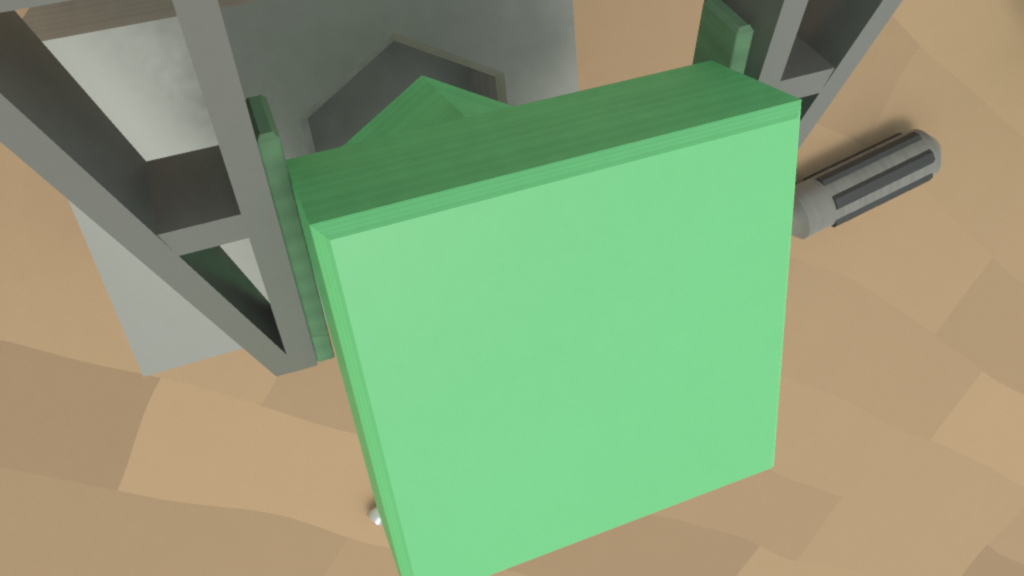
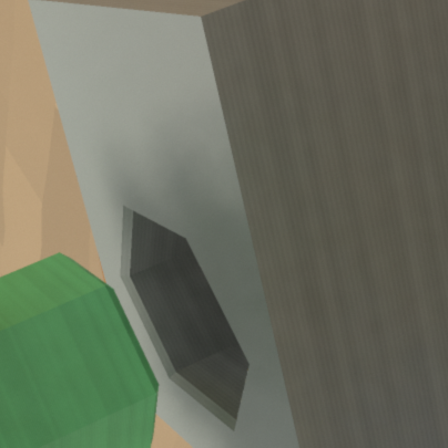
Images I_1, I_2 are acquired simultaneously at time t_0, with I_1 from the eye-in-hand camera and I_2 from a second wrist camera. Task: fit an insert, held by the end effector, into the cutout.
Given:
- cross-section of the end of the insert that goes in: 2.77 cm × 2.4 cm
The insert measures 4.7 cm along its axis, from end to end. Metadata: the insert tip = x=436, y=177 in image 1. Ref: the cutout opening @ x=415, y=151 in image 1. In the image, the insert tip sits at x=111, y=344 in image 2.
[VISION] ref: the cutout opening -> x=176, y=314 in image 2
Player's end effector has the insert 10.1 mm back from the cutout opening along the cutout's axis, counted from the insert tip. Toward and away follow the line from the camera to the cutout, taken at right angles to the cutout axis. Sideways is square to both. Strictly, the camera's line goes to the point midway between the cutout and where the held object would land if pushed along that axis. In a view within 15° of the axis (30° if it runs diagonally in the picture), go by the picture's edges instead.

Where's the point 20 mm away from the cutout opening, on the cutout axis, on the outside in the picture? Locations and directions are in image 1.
x=458, y=206

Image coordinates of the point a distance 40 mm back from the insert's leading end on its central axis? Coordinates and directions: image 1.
x=560, y=332

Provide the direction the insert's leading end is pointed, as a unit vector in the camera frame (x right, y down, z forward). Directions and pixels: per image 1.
[-0.35, -0.46, 0.82]

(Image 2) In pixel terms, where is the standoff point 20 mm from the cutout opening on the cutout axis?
x=45, y=373

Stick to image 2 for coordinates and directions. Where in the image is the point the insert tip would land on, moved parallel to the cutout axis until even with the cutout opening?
x=176, y=315

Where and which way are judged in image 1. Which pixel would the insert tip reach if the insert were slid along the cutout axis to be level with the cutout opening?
x=416, y=152

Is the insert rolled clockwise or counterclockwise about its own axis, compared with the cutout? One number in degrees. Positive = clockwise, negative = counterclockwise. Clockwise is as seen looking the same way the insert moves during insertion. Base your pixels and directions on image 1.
0.0

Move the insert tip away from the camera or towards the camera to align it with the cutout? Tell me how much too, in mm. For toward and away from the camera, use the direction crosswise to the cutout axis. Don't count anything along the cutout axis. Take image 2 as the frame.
towards, 0.2 mm
